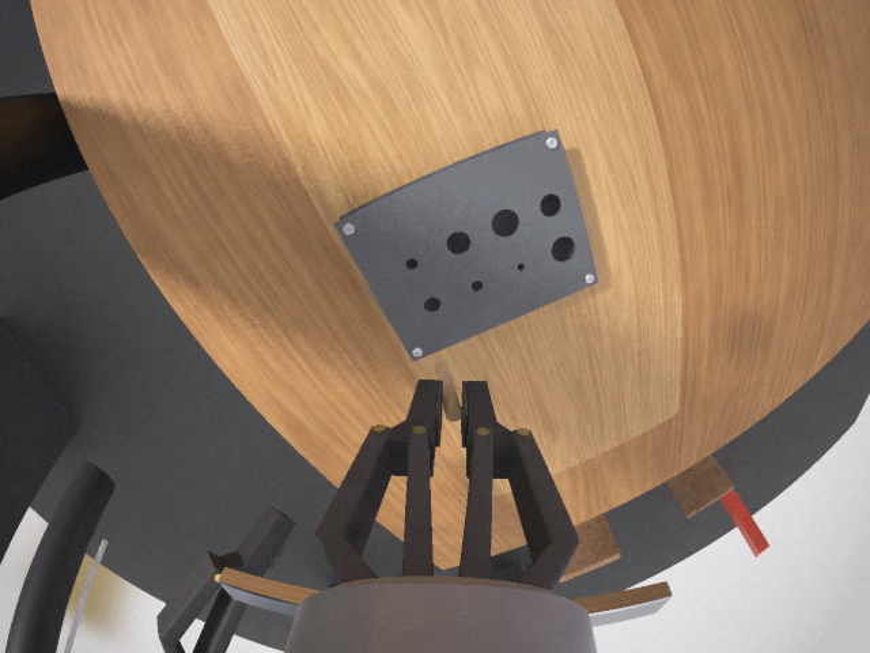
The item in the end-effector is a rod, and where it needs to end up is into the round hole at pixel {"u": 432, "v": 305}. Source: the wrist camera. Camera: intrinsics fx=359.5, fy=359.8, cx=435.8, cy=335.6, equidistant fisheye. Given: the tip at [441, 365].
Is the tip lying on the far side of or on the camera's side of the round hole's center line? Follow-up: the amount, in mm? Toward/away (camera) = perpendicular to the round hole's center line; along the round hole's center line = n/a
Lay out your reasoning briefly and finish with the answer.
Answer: Tip at [441, 365], round hole at [432, 305]
Gap along the axis ≈ 7.8 mm
Pushed straight in, it lands at [439, 358]
Its miss has a component of 53.1 px away from the camera
Scale that way ≈ 1.56 px/mm
Offset = 53.1 / 1.56 = 34.0 mm
=> Far side, 34.0 mm

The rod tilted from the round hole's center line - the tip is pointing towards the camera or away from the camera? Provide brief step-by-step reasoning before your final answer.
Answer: Tip at [441, 365]
30 mm back along its center line: [449, 397]
If it were straight, that would be at [447, 401]
The difference has a component of 3.4 px towards the camera
At about 1.52 px/mm, that's 3.4 / 1.52 = 2.2 mm
Its back end leans asin(2.2 / 30) = 4° that way, so its tip points away from the camera
=> Away

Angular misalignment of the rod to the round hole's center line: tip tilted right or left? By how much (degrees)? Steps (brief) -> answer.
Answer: Tip at [441, 365]
30 mm back along its center line: [449, 397]
If it were straight, that would be at [447, 401]
The difference has a component of 2.5 px right
At about 2.04 px/mm, that's 2.5 / 2.04 = 1.2 mm
Its back end leans asin(1.2 / 30) = 2° that way, so its tip points left
=> Left, 2°
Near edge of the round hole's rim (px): [431, 298]
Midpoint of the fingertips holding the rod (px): [452, 396]
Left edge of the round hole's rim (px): [424, 307]
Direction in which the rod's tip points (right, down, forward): [-0.13, -0.44, 0.89]
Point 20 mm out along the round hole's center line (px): [436, 323]
